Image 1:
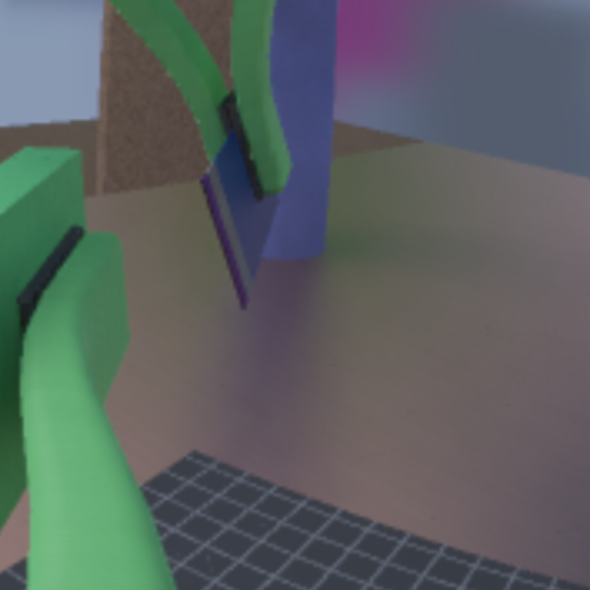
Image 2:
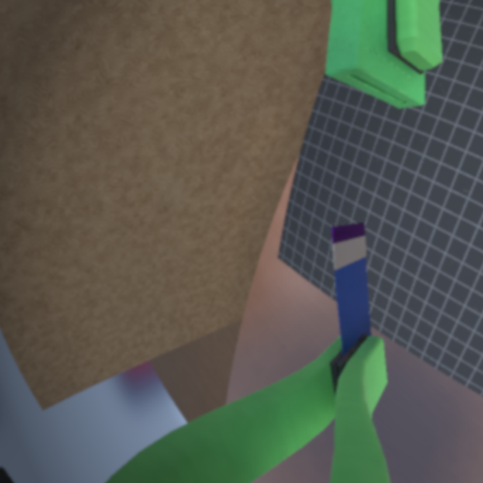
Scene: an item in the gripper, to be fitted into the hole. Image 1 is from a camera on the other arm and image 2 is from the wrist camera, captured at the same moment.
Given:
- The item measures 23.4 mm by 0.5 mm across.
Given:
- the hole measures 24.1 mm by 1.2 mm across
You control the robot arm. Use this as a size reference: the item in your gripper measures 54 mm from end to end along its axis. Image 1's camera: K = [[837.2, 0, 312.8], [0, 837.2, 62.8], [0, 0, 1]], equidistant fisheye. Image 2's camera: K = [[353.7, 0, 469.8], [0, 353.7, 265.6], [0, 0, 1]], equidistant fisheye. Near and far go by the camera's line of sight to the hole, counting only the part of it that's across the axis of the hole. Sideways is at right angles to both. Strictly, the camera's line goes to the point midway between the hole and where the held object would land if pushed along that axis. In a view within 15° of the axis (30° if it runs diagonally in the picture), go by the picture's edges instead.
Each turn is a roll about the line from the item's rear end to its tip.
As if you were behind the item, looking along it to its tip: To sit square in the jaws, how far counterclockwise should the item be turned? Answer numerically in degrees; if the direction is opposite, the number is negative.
0
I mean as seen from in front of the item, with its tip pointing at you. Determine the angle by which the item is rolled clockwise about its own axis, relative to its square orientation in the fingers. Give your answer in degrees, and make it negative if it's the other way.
0
